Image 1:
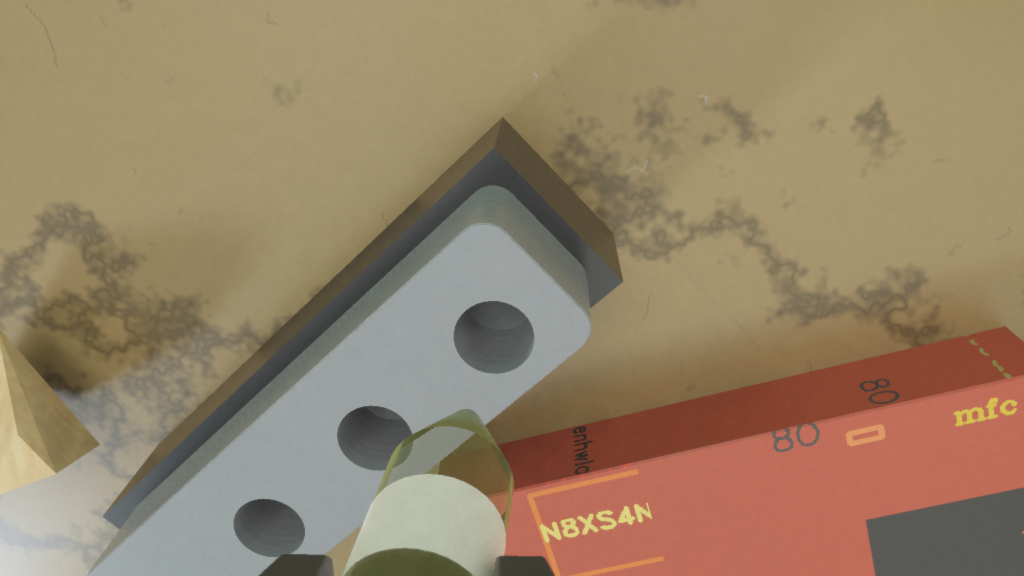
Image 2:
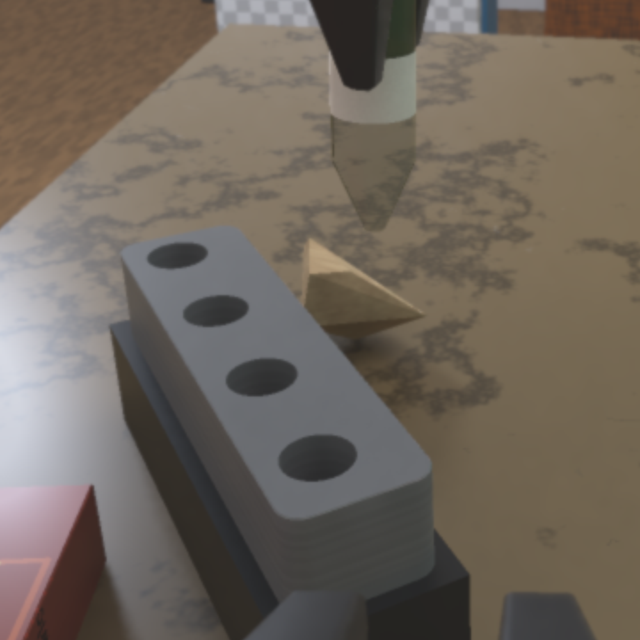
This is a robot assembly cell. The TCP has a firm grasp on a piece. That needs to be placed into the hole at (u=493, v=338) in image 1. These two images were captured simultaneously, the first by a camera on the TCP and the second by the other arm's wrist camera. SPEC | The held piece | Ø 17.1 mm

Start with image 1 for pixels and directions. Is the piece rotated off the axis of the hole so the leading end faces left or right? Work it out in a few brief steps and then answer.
Leading end at (466, 421)
30 mm back along its center line: (429, 555)
If it were straight, that would be at (442, 558)
The difference has a component of 13.4 px left
At about 8.57 px/mm, that's 13.4 / 8.57 = 1.6 mm
Its back end leans asin(1.6 / 30) = 3° that way, so its leading end points right
So: right
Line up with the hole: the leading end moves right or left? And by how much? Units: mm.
2.5 mm right
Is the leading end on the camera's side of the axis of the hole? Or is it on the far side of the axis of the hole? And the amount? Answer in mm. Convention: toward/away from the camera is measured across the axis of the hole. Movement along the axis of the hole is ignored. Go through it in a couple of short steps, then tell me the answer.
Image 1: leading end at (466, 421), hole at (493, 338)
Image 2: leading end at (374, 228), hole at (317, 457)
Let g be the gap along the axis, d the offset away from image 1's camera, and s the offset to the right in image 1
s ≈ -2.5 mm
In image 1 it looks 12.9 mm out along the axis: 0.45 g + 0.89 d + 0.01 s = 12.9
In image 2 it looks 46.1 mm out along the axis: 0.81 g + 0.33 d - 0.49 s = 46.1
Solving: g = 62.3 mm, d = -17.0 mm
So: 17.0 mm to the camera's side
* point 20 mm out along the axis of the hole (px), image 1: (487, 381)
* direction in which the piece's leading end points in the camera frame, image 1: [0.09, -0.37, 0.92]
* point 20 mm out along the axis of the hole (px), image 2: (312, 386)
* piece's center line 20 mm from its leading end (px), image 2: (373, 138)
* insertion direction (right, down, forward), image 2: [-0.03, 0.91, 0.42]
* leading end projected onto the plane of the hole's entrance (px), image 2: (385, 467)
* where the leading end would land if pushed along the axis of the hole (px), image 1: (493, 268)
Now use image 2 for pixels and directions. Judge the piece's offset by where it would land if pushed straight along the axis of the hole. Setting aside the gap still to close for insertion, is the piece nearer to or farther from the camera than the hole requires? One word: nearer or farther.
nearer
